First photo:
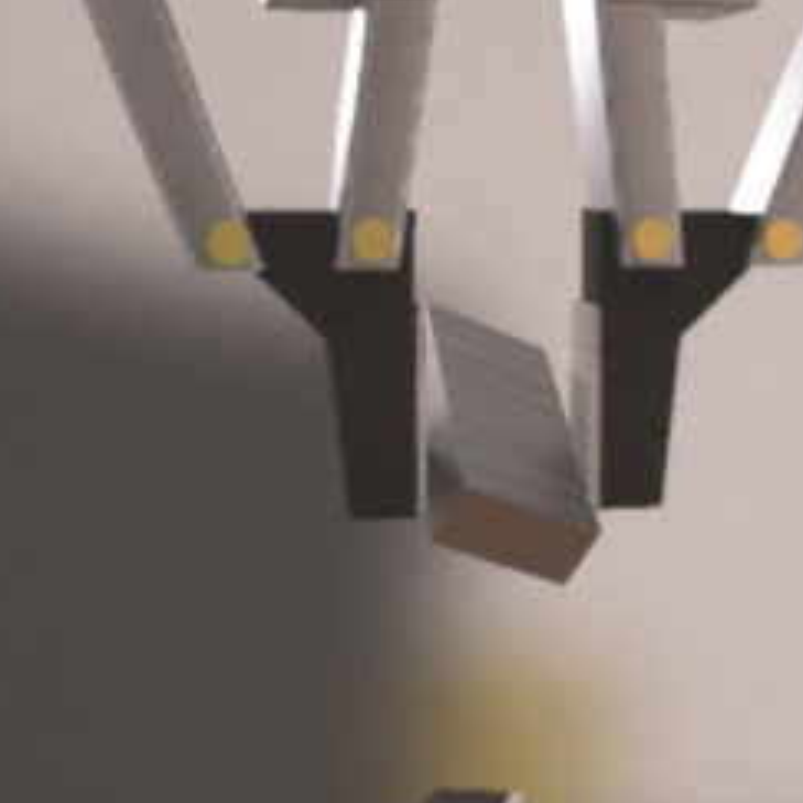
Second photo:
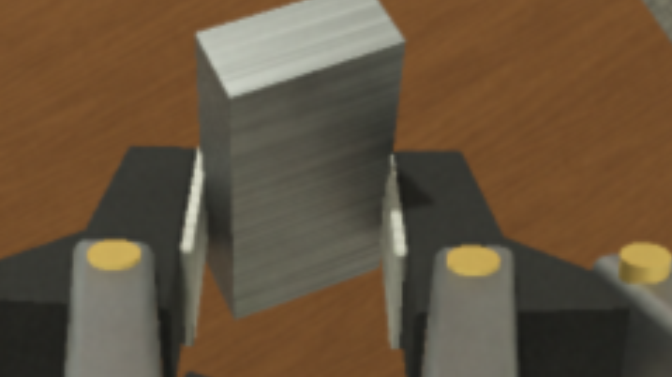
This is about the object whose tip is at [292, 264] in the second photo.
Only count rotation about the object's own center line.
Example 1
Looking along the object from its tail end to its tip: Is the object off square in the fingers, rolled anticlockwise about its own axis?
yes

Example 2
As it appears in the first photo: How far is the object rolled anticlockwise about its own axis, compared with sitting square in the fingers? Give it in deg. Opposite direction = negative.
-25

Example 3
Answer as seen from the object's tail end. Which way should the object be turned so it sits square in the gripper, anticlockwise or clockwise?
clockwise
